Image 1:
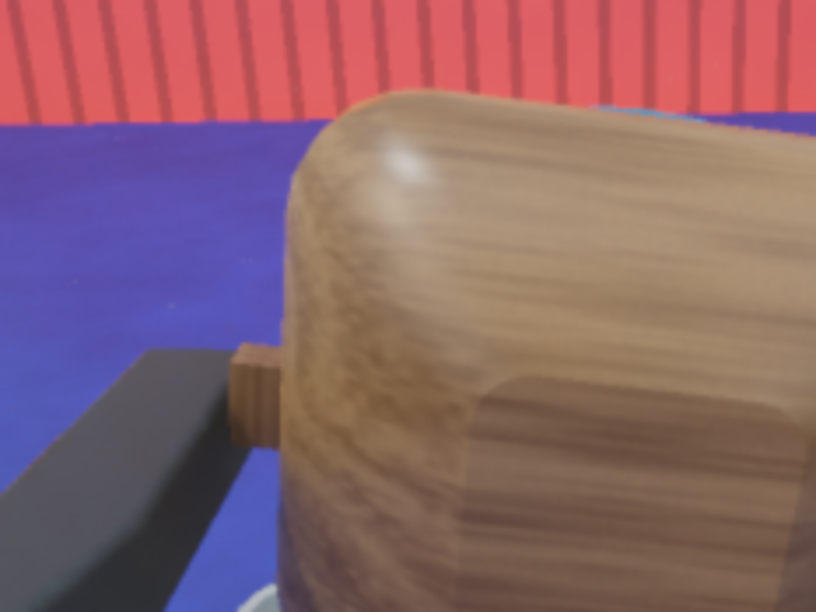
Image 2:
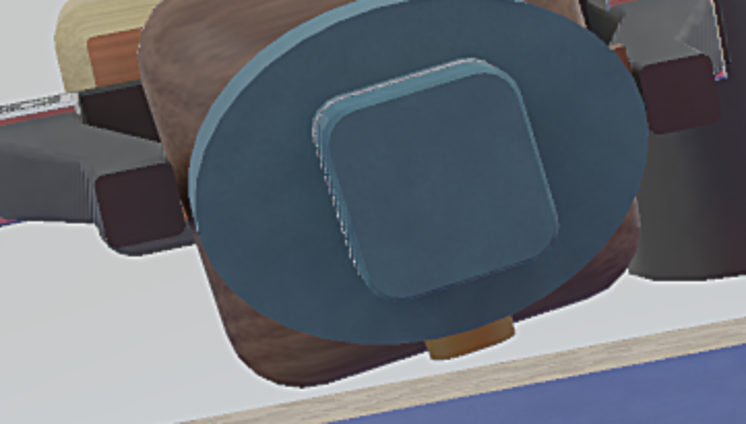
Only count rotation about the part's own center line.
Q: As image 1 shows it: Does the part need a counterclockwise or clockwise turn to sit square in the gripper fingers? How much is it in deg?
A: 6 degrees counterclockwise
